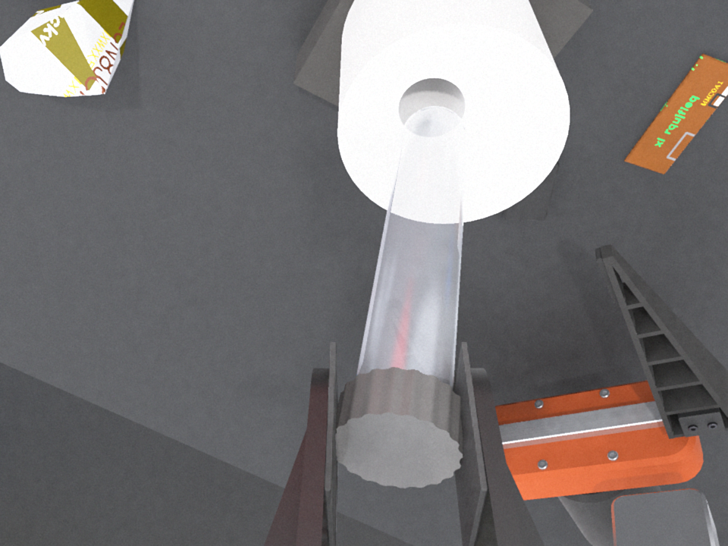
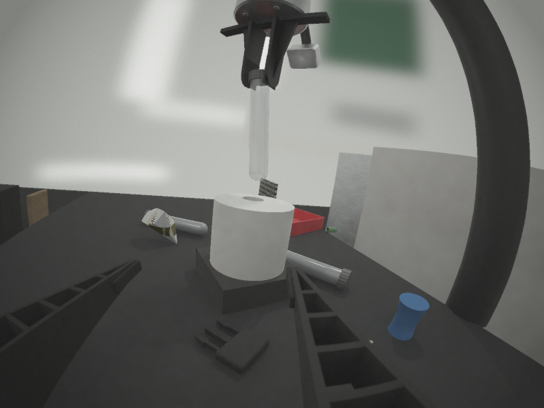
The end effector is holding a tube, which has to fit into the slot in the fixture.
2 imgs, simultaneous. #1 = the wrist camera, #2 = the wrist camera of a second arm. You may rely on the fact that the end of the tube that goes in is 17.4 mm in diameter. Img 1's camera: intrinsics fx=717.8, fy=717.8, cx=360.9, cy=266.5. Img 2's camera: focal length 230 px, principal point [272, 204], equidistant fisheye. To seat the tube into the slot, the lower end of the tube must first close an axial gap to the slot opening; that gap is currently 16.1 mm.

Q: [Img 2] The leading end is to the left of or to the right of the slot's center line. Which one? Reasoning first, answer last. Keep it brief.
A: Leading end at [258, 180], slot at [253, 198]
Gap along the axis ≈ 16.1 mm
Pushed straight in, it lands at [255, 198]
Its miss has a component of 2.6 px right
Scale that way ≈ 1.11 px/mm
Offset = 2.6 / 1.11 = 2.3 mm
Final answer: Right
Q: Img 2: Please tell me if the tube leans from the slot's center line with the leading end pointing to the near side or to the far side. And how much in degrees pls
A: Near side, 4°
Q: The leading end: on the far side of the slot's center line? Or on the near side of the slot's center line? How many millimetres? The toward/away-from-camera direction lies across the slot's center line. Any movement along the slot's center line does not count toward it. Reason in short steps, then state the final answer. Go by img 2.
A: Img 2: leading end at [258, 180], slot at [253, 198]
Img 1: leading end at [436, 123], slot at [431, 108]
Let g be the gap along the axis, d the offset away from img 2's camera, and s the offset to the right in img 2
s ≈ 2.3 mm
In img 2 it looks 16.7 mm out along the axis: 0.98 g + 0.18 d = 16.7
In img 1 it looks 4.0 mm out along the axis: 0.51 g - 0.81 d - 0.29 s = 4.0
Solving: g = 16.2 mm, d = 4.5 mm
Final answer: Far side, 4.5 mm
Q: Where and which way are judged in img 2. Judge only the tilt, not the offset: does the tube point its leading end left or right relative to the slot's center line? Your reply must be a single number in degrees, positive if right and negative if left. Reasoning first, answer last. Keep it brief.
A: Leading end at [258, 180]
50 mm back along its center line: [259, 125]
If it were straight, that would be at [265, 125]
The difference has a component of 6.9 px left
At about 1.12 px/mm, that's 6.9 / 1.12 = 6.2 mm
Its rear end leans asin(6.2 / 50) = 7° that way, so its leading end points right
Final answer: +7
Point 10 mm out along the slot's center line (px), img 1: [434, 126]
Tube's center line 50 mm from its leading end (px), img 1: [421, 245]
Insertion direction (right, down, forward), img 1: [0.00, -0.68, 0.73]
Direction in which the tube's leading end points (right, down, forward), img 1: [0.14, -0.67, 0.72]
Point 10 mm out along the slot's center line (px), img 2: [254, 187]
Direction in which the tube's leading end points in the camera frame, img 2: [-0.01, 0.99, 0.13]
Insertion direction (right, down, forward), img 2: [-0.14, 0.97, 0.19]
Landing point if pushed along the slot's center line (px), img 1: [432, 92]
